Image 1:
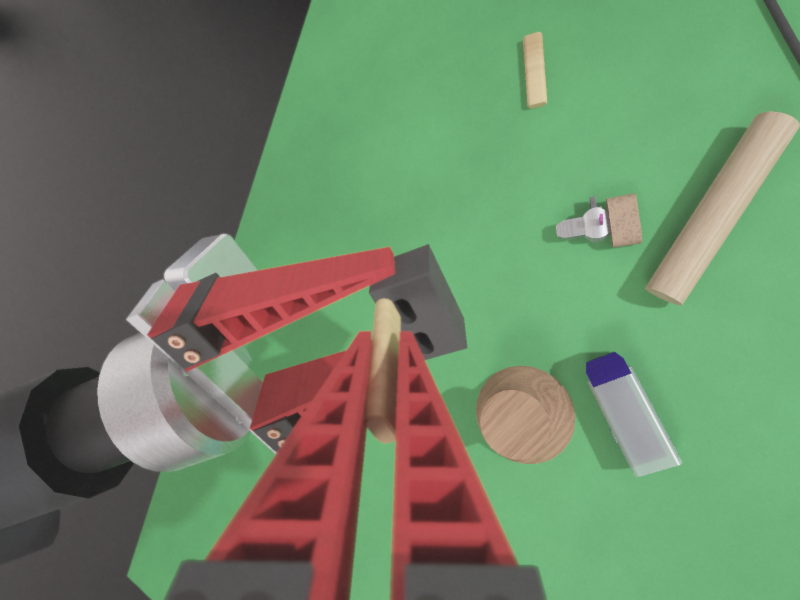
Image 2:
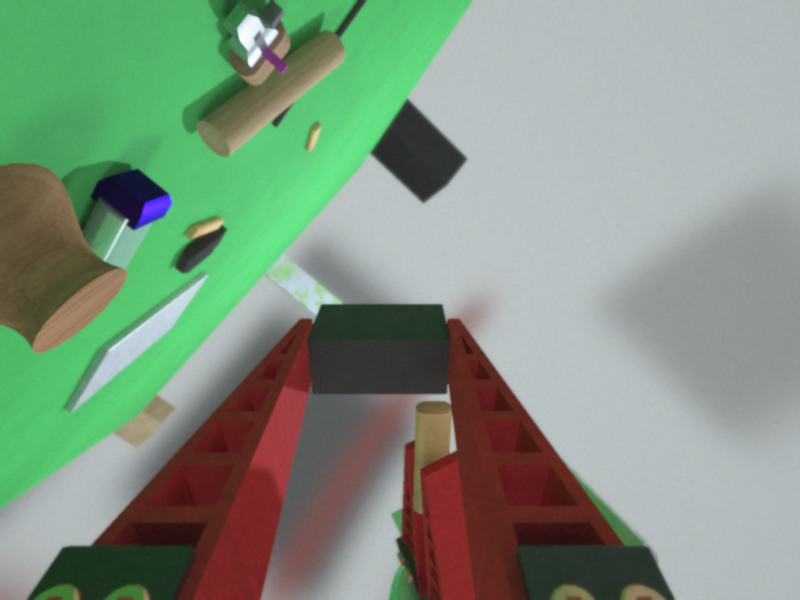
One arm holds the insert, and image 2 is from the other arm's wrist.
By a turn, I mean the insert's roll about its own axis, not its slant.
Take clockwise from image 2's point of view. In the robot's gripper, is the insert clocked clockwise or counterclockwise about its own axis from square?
Clockwise
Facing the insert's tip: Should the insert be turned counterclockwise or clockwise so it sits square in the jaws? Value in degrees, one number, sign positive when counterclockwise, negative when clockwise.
23
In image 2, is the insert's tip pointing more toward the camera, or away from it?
Toward
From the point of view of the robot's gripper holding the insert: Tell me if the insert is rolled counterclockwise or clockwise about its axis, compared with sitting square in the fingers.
Counterclockwise
